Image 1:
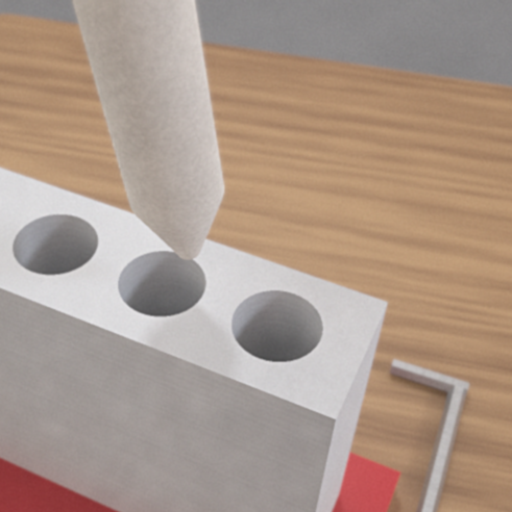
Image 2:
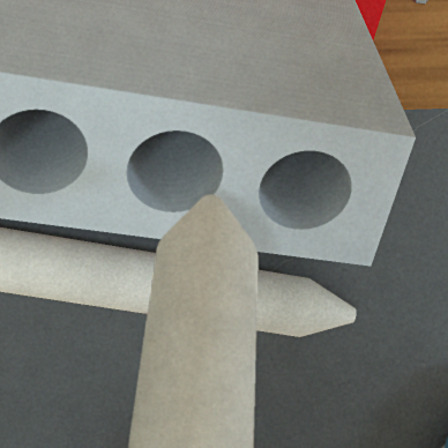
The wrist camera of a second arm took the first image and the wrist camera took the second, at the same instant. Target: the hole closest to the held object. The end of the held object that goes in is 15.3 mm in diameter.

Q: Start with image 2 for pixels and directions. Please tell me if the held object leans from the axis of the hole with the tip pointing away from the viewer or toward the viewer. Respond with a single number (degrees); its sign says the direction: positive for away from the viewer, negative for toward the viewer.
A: -2
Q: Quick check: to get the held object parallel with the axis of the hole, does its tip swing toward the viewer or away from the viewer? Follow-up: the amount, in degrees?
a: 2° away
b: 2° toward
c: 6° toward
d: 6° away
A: a
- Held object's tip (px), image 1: (189, 251)
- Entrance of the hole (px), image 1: (162, 282)
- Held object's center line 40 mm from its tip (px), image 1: (145, 51)
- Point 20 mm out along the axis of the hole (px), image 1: (157, 201)
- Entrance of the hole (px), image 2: (175, 172)
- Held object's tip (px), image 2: (211, 204)
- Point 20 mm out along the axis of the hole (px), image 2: (181, 243)
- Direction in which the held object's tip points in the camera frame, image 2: [0.00, -0.53, 0.85]
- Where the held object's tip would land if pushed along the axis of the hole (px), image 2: (206, 171)
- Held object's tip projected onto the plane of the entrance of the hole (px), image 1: (190, 288)
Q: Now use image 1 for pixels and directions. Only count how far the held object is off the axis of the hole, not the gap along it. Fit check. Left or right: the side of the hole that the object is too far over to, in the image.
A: Right
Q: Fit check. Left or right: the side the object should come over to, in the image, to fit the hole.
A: Left
